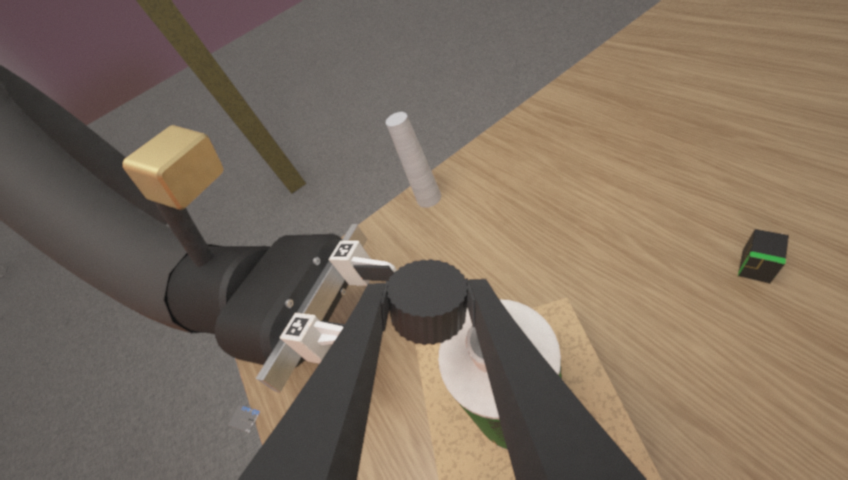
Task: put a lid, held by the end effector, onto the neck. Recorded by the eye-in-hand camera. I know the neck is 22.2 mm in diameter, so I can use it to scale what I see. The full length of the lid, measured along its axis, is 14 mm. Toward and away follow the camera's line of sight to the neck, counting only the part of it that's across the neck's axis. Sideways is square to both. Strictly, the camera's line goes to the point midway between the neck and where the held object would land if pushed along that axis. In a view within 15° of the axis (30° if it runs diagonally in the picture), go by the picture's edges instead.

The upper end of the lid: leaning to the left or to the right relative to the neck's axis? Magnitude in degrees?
right, 18.5 degrees

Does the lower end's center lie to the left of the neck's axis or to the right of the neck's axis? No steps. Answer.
left

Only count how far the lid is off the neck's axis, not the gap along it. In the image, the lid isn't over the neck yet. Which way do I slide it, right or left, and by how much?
Right, 17.2 mm

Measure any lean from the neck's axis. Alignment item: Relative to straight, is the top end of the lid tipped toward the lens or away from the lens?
The top end is tipped 6.9° away from the lens.

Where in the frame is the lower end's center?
(428, 313)

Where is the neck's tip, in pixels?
(491, 339)

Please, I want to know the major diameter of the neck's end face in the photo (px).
51 px

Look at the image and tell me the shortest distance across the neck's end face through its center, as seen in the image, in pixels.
48 px

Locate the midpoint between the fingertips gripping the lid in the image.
(427, 291)

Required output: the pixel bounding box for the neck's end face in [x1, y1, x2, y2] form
[466, 316, 517, 364]

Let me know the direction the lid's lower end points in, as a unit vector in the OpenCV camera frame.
[0.04, 0.79, 0.61]

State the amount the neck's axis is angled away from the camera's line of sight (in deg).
24.7 degrees

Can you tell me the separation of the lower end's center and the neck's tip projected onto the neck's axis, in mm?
32.3 mm

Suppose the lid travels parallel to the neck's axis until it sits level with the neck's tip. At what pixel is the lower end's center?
(450, 348)

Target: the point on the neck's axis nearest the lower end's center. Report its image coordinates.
(476, 302)

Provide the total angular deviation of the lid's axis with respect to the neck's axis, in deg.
19.7 degrees
